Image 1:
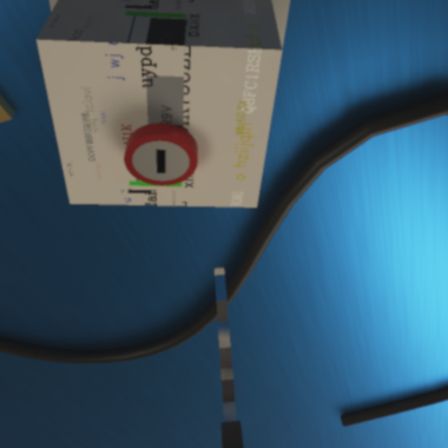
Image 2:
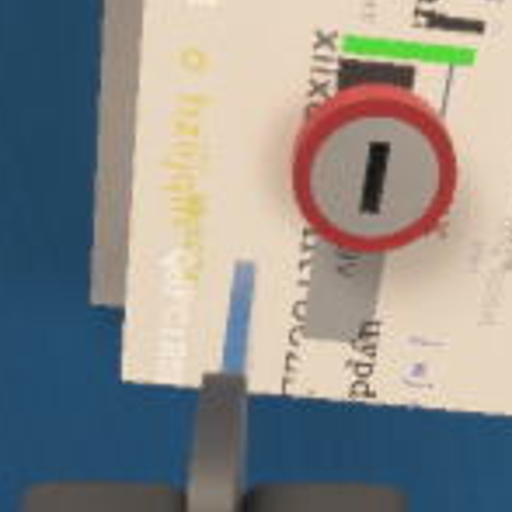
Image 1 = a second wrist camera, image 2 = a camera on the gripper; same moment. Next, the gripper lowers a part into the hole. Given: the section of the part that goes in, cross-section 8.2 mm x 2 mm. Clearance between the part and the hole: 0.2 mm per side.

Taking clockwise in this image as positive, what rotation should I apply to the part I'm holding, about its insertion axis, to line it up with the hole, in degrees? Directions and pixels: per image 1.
+5°
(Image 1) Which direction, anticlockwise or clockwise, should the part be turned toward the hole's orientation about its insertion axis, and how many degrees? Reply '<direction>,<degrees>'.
clockwise,5
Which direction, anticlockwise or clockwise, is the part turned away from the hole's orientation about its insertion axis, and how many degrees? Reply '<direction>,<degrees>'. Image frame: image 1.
anticlockwise,5
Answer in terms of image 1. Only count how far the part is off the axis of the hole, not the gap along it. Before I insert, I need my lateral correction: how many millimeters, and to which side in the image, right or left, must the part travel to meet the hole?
14.3 mm, left
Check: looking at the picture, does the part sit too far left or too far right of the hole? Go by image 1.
Too far right
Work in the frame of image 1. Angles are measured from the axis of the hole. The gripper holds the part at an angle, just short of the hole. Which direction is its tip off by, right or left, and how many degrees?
Left, 3 degrees
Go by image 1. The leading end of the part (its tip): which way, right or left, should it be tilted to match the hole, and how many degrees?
Right, 3°
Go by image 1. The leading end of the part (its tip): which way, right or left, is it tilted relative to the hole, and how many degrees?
Left, 3°
